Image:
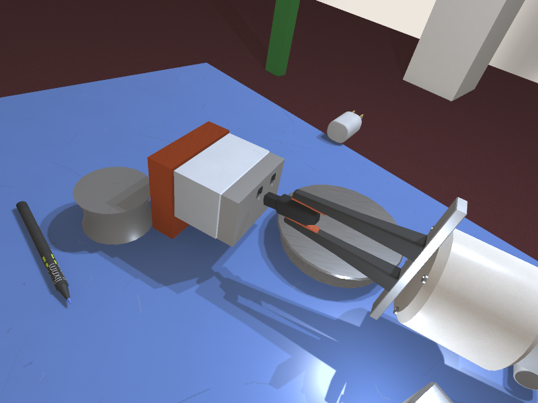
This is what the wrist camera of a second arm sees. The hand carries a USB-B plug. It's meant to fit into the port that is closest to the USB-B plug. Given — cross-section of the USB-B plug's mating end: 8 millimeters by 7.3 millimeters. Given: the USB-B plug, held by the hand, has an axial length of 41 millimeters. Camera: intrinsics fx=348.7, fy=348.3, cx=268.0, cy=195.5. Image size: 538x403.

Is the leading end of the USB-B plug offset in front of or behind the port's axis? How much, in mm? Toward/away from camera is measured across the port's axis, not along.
Hard to tell from this view: somewhere between 9 mm in front and 2 mm behind. A closer look or another angle would help.

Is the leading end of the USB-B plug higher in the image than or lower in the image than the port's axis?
lower

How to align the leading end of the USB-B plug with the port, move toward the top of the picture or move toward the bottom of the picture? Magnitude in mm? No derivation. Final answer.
2 mm up

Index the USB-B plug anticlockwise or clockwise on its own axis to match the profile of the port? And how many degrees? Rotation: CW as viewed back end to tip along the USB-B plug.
Unclear from this view: somewhere between 13 degrees clockwise and 29 degrees anticlockwise. I'd look again from closer, or from another side.

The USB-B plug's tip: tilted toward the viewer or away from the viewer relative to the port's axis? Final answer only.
away

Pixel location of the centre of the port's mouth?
(259, 191)

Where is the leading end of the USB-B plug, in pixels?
(266, 197)

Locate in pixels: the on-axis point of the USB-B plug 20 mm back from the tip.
(290, 207)

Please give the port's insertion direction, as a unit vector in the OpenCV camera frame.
[-0.86, -0.42, 0.28]

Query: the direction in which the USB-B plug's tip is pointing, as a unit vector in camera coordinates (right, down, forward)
[-0.80, -0.32, 0.50]

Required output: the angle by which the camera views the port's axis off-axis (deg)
72

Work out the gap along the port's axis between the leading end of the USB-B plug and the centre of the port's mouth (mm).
8

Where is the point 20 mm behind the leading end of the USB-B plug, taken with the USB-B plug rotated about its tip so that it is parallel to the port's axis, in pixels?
(291, 209)

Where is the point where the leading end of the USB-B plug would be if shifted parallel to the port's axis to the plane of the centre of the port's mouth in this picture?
(257, 193)
